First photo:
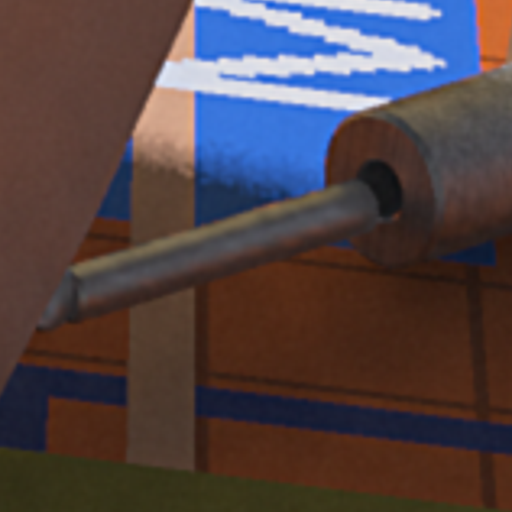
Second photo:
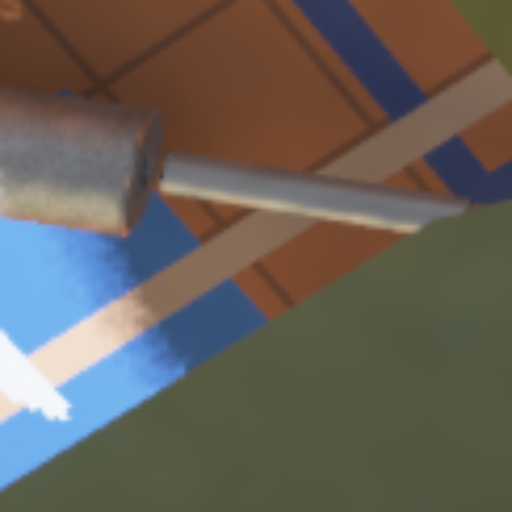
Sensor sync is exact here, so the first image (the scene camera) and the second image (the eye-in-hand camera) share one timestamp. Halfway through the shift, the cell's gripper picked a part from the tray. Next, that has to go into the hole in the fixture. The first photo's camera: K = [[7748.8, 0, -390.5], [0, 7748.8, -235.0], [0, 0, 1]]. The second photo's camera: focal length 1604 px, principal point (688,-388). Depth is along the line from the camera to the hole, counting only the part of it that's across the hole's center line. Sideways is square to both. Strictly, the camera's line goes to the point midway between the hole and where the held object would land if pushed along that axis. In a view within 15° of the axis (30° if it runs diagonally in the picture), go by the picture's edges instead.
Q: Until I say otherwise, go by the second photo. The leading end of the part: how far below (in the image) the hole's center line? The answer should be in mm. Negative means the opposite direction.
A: -0.4
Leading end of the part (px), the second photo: (164,171)
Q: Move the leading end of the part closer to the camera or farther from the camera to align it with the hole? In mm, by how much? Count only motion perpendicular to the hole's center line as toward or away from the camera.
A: 0.6 mm closer
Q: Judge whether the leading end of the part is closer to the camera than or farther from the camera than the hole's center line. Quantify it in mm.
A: 0.6 mm farther
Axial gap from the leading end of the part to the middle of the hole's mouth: 1.3 mm
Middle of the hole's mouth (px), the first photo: (379,190)
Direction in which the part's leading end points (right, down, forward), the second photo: [-0.98, -0.17, -0.03]
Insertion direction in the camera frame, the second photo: [-0.98, -0.17, -0.04]
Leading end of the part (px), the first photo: (361,205)
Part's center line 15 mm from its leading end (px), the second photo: (347,200)
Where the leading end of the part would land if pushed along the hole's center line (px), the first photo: (377,200)
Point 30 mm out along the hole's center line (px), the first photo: (19,306)
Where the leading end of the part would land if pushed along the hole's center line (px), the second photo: (147,168)
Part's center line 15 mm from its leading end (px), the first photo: (184,260)
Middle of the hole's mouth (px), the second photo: (145,173)
